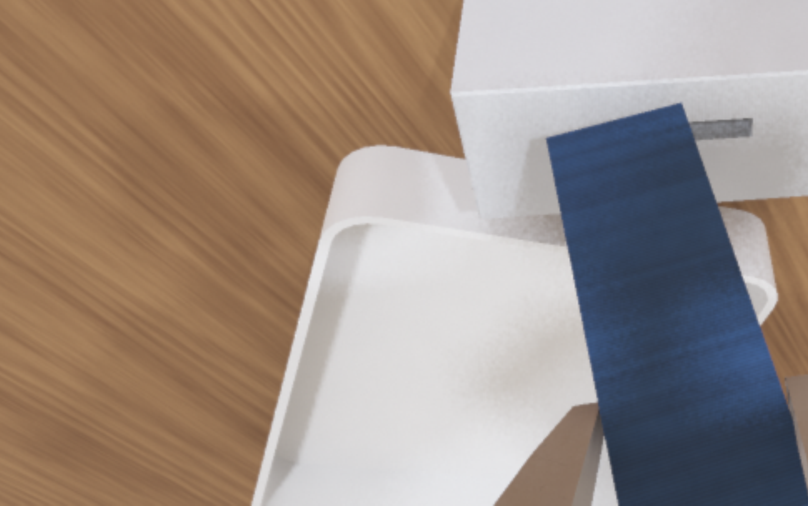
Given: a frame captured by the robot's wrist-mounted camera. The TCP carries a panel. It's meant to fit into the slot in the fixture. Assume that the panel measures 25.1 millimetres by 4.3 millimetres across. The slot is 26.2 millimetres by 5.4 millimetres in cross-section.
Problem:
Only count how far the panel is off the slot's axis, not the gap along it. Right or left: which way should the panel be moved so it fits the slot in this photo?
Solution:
right

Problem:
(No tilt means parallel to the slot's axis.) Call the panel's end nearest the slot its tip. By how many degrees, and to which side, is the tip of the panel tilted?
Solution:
9.7° to the left

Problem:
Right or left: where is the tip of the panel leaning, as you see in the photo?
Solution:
left

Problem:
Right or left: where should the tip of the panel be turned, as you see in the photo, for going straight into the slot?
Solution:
right

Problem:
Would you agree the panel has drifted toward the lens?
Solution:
Yes

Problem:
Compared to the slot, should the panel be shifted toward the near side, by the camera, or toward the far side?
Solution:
Toward the far side, 10.4 mm.

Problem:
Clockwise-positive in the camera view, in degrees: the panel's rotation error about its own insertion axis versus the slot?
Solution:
-5.6°

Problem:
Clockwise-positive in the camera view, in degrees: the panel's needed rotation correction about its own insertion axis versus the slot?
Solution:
5.6°

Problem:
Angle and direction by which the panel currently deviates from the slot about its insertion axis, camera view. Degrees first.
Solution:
5.6° counterclockwise
